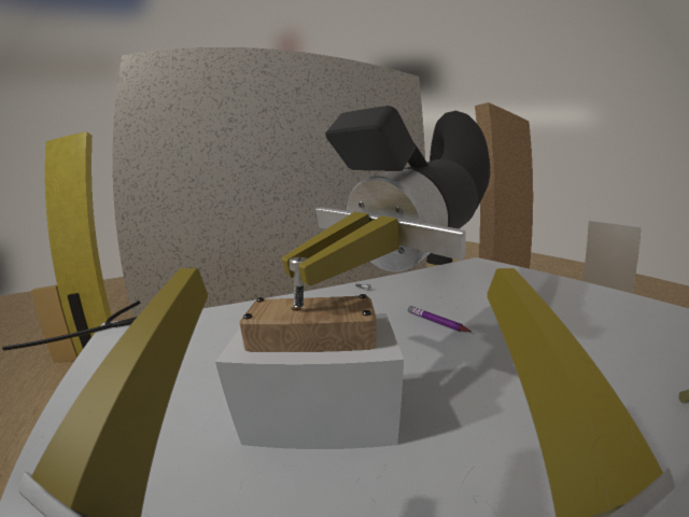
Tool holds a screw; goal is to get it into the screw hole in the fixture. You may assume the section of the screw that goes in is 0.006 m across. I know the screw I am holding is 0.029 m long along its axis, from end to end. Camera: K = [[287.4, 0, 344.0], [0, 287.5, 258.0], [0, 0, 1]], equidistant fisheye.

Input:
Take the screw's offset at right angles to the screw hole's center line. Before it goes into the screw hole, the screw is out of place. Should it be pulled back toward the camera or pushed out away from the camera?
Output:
Pushed out

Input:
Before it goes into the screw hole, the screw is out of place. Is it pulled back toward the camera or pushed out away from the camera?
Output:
Pulled back

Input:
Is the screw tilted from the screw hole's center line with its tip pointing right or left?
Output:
left

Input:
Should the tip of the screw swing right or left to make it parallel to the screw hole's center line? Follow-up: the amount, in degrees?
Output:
right, 6 degrees

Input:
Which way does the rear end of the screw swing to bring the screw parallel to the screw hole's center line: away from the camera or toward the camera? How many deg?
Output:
away, 3 degrees

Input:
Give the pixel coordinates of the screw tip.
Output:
[298, 305]

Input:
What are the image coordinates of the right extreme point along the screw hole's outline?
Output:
[304, 307]

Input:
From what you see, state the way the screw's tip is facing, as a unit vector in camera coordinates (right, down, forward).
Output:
[-0.07, 0.97, 0.24]

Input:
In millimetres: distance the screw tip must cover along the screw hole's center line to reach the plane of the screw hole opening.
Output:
3 mm

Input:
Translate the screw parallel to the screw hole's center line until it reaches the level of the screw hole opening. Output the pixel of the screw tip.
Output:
[299, 310]

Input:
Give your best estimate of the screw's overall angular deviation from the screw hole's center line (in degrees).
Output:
7 degrees
